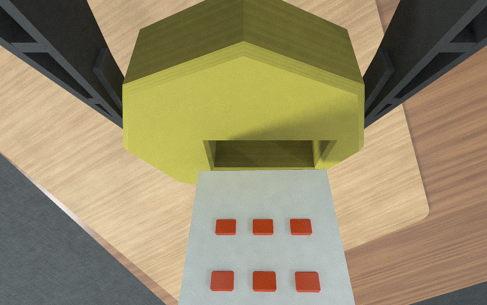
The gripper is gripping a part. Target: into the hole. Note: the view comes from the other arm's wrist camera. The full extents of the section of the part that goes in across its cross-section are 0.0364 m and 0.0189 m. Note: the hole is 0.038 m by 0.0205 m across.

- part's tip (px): [261, 185]
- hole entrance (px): [267, 158]
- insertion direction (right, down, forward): [0.00, -0.88, 0.48]
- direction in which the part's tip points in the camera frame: [0.02, -0.80, 0.60]
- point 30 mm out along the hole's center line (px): [271, 252]
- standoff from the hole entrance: 10 mm
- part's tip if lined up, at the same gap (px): [268, 186]
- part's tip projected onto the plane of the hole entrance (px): [260, 156]
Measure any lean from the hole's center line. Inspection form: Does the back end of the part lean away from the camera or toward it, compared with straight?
The back end leans 8° toward the camera.
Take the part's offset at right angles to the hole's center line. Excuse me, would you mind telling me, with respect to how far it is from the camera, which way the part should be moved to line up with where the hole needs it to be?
Farther from the camera
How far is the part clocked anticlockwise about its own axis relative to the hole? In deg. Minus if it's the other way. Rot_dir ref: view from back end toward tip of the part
4
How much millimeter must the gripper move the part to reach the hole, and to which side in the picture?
2 mm to the right
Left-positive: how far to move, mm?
-2 mm
